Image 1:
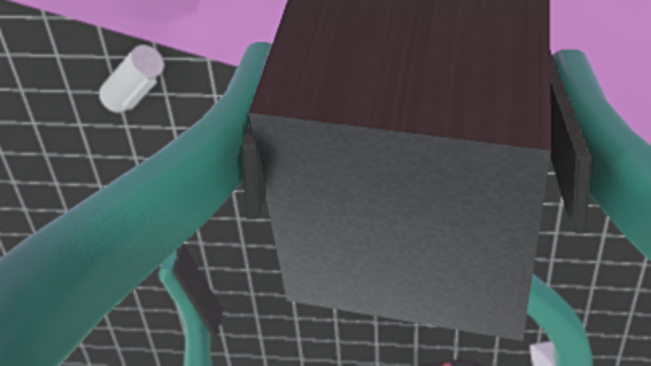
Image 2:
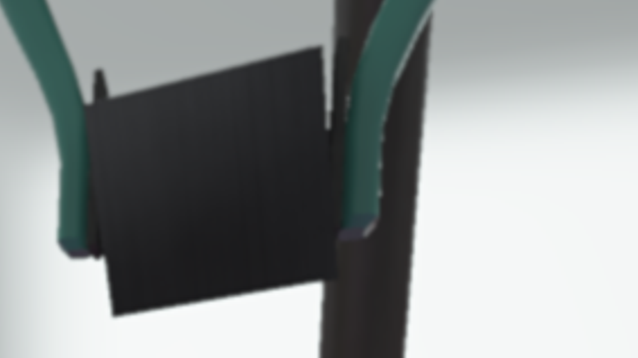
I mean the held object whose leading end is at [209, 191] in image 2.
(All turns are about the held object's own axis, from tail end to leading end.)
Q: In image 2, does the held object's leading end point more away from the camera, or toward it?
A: toward
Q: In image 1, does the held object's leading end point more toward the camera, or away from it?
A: away
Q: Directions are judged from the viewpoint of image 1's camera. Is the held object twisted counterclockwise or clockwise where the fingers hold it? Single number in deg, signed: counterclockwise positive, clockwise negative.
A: -7
